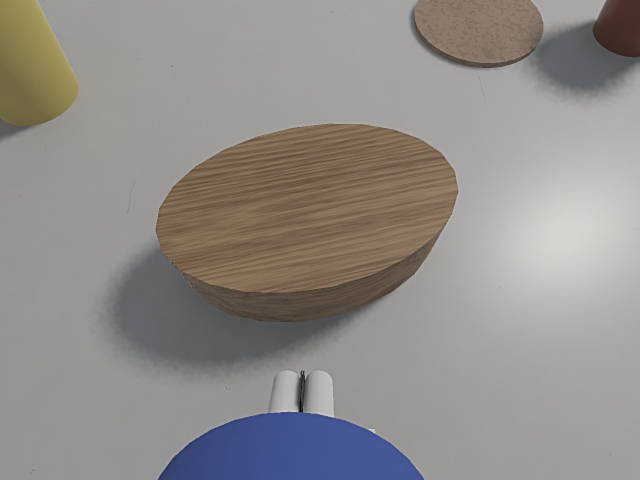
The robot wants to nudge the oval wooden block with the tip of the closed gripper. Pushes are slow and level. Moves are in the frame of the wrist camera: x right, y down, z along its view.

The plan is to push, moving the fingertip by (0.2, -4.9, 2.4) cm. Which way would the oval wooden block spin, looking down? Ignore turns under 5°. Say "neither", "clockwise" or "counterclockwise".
neither

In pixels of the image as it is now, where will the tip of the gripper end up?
(309, 256)

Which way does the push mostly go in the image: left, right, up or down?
up

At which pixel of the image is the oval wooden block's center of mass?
(311, 223)

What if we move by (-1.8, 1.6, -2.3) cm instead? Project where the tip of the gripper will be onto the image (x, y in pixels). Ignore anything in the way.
(243, 466)

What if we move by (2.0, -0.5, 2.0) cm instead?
(353, 361)

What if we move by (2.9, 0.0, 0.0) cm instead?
(380, 389)

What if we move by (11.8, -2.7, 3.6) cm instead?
(563, 303)

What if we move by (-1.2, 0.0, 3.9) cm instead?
(280, 359)

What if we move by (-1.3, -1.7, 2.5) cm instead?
(274, 329)

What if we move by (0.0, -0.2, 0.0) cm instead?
(303, 385)

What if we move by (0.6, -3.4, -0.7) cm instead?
(318, 300)
